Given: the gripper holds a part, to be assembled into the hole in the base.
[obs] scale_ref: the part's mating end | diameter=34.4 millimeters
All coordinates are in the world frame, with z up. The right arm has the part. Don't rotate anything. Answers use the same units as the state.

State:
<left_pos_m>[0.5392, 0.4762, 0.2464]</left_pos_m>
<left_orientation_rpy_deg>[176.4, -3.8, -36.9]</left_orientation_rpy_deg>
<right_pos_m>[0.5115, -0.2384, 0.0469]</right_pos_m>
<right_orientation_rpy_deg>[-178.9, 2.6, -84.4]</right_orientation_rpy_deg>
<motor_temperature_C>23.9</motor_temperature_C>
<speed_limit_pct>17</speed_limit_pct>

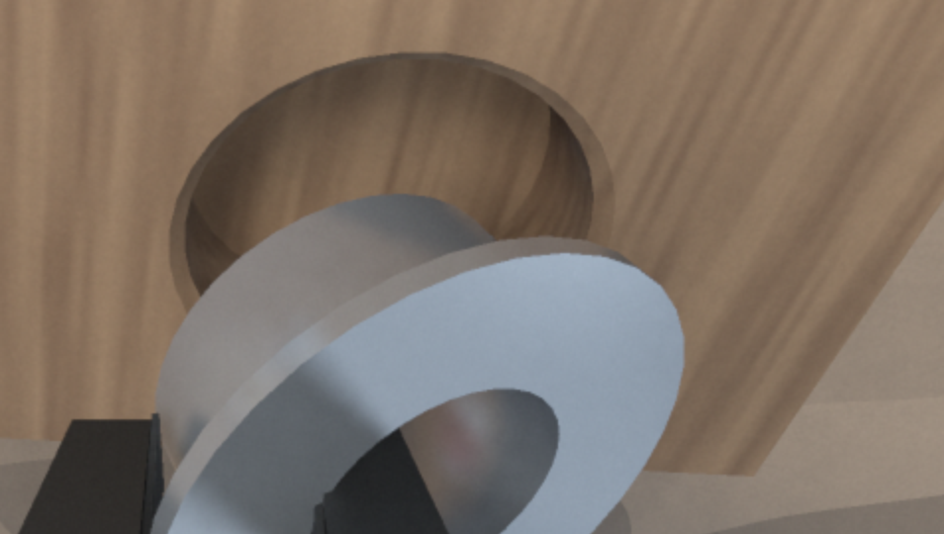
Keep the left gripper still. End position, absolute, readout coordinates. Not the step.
[0.5392, 0.4762, 0.2464]
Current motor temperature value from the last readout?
23.9 C
